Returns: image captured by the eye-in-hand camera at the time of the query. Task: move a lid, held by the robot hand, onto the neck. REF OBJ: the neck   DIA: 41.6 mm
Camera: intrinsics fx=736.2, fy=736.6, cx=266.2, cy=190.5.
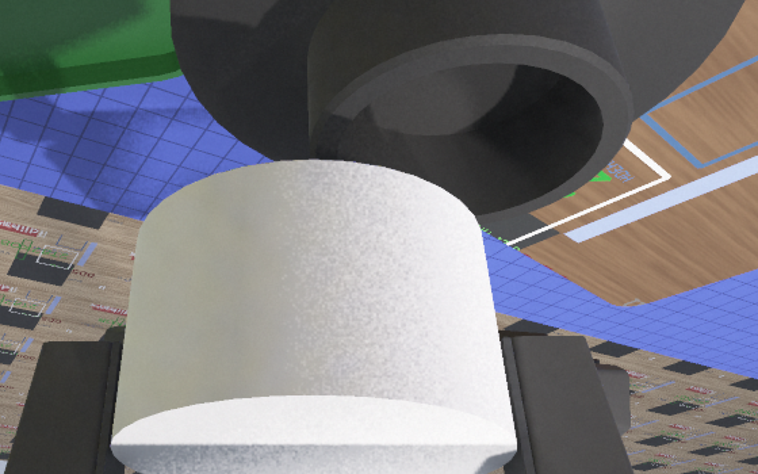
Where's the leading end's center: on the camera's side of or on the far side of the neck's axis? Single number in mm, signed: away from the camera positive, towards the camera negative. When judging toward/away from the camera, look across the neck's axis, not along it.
9.6
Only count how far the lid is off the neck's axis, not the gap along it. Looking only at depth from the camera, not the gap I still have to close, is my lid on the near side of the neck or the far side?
It's on the far side.
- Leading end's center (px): (307, 257)
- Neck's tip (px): (465, 152)
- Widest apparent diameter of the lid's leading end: 344 px
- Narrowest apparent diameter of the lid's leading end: 166 px
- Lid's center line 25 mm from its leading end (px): (310, 436)
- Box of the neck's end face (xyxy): [316, 45, 627, 227]
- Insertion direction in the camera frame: [0.01, -0.84, 0.55]
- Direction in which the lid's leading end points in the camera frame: [0.01, -0.84, 0.55]
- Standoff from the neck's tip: 8.8 mm
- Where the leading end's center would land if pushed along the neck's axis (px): (306, 204)
